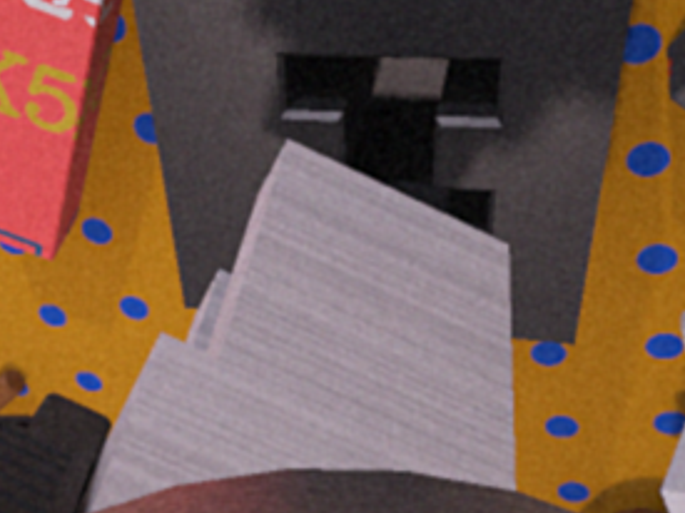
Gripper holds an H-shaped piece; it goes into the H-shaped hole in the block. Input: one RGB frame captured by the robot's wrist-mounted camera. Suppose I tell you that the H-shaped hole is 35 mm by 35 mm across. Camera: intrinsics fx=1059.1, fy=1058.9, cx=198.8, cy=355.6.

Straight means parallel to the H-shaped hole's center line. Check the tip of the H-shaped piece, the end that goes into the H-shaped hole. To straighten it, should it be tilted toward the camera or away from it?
Toward the camera
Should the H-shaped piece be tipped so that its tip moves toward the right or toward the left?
Its tip should move toward the right.
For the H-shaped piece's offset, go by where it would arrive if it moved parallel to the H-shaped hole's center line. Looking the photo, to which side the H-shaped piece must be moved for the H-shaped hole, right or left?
Right
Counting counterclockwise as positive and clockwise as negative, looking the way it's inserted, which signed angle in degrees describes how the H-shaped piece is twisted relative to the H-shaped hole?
-27.6°
